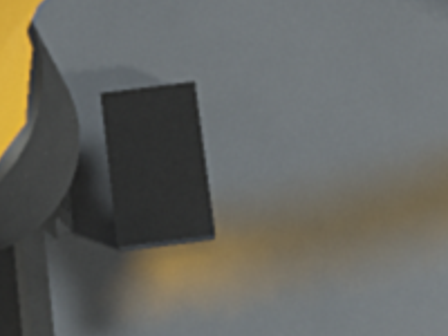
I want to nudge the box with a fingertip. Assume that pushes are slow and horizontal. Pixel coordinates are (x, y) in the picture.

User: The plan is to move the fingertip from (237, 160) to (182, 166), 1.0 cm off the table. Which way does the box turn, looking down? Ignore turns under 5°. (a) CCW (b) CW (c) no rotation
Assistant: c
